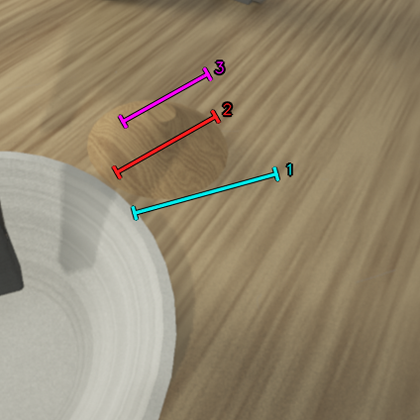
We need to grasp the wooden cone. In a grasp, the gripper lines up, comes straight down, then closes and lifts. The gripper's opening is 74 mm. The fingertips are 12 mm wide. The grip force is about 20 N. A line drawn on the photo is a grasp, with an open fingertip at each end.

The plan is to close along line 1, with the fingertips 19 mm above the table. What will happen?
The fingers miss it, and close on air.
